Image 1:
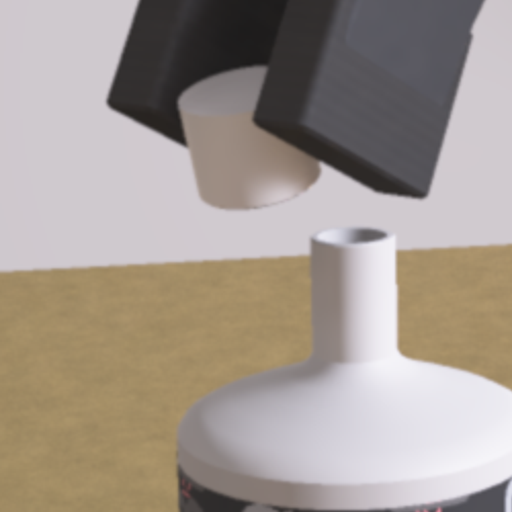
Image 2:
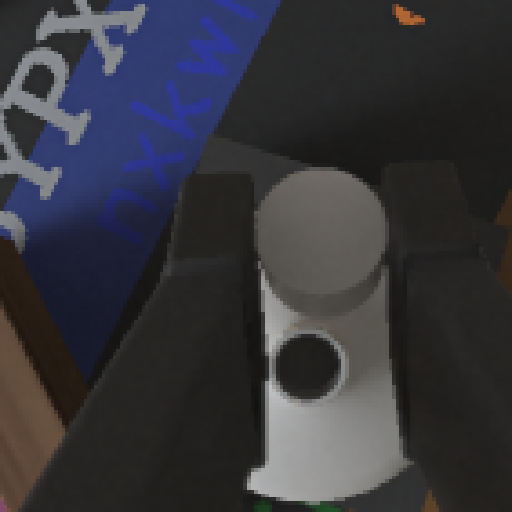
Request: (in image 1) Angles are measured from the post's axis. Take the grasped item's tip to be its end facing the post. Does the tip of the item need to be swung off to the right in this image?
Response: No.

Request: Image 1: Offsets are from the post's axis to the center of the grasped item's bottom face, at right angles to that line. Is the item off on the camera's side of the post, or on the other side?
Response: the camera's side

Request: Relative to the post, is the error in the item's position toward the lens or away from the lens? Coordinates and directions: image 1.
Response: Toward the lens

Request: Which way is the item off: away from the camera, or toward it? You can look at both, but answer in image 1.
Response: toward

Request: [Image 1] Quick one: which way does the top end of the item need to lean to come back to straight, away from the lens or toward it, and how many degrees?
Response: Away from the lens, 12°

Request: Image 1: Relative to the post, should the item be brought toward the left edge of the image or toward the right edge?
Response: It should be brought toward the right edge.

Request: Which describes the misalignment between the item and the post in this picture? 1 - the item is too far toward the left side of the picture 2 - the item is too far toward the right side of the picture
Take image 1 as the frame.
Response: 1

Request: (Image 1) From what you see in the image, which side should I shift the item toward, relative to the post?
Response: The right
